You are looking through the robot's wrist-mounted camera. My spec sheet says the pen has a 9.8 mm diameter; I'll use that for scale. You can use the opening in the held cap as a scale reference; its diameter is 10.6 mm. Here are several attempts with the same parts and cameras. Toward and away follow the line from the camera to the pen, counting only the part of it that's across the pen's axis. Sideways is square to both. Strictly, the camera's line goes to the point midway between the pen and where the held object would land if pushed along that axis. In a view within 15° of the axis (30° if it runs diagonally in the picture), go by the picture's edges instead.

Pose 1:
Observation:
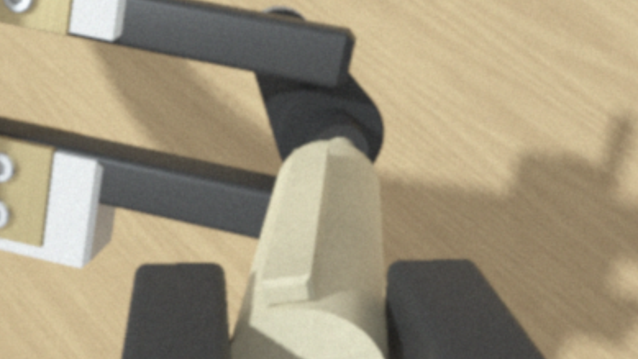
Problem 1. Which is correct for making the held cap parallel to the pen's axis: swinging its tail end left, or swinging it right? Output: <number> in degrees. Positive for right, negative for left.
+9
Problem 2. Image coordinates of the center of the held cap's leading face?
(327, 189)
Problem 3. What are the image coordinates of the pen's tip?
(346, 165)
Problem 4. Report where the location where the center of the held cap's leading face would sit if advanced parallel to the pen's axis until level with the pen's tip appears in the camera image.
(320, 173)
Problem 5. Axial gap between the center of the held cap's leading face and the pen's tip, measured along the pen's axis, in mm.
7.7 mm

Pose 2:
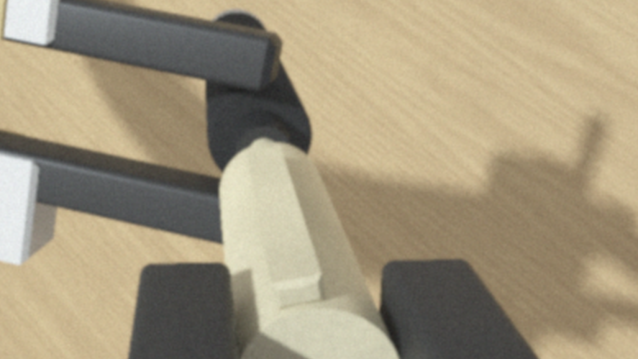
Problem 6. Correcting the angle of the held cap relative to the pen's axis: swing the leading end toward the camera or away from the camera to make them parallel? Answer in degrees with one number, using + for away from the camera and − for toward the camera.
0
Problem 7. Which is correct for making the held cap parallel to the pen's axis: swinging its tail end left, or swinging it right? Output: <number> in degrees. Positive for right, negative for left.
0
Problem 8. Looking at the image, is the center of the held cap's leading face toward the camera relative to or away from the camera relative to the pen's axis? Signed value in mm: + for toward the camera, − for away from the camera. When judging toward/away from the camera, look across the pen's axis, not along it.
-0.1
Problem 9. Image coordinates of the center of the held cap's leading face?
(270, 190)
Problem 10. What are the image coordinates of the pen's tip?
(266, 165)
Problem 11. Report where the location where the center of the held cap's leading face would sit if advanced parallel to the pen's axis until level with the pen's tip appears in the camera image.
(264, 166)
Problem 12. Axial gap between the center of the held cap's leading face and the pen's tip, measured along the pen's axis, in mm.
11.9 mm

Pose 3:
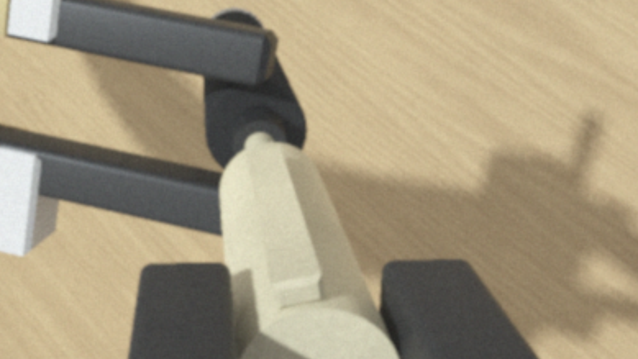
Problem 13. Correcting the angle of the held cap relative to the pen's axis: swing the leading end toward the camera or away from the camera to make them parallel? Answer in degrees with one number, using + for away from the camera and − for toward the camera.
0
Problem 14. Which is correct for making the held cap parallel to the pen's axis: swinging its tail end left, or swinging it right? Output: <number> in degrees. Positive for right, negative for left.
0
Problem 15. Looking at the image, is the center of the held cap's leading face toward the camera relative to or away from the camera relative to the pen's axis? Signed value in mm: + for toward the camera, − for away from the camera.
0.0
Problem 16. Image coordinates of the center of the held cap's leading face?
(270, 190)
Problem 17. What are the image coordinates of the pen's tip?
(262, 158)
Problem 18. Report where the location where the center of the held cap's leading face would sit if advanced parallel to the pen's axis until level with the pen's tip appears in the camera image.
(262, 158)
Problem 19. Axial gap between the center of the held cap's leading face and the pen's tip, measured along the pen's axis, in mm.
16.4 mm

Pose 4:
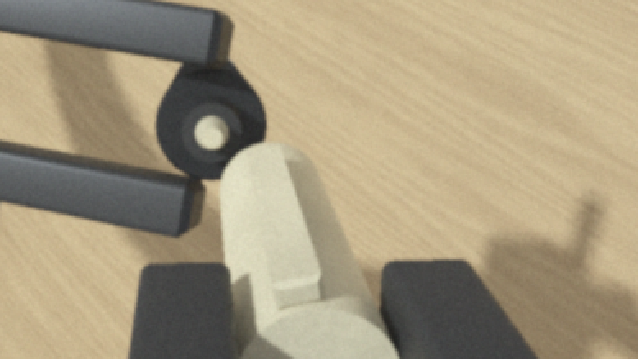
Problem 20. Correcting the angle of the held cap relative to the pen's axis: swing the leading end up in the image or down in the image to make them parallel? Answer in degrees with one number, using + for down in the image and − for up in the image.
+8
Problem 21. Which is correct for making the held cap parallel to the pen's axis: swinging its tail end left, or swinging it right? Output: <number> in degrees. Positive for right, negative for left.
0
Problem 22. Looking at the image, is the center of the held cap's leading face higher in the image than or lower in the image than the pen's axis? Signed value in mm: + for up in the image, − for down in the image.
-7.1
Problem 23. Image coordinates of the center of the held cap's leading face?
(270, 190)
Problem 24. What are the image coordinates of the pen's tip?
(212, 138)
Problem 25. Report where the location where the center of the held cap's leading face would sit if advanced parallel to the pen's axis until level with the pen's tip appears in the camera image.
(269, 187)
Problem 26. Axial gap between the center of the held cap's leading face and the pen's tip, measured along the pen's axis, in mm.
Hard to tell when looking along the axis: roughly 0 to 5 mm. A look from the side would help.

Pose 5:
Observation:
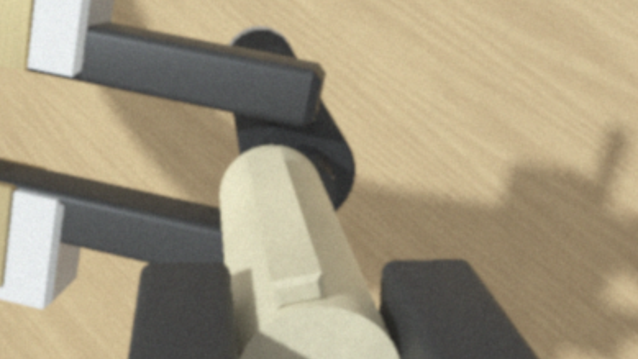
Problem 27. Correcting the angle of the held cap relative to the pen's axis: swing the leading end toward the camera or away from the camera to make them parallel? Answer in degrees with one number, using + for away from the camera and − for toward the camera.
-1
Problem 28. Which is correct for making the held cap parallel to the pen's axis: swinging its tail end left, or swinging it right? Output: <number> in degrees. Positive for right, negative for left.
0
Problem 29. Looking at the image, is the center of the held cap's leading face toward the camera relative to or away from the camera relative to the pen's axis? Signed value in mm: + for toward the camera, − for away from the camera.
+3.9
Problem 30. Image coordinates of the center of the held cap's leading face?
(270, 194)
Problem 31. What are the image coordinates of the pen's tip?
(312, 208)
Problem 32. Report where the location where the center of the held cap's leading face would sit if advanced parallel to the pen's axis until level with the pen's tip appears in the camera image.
(270, 193)
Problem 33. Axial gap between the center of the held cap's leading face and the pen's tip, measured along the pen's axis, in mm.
0.2 mm
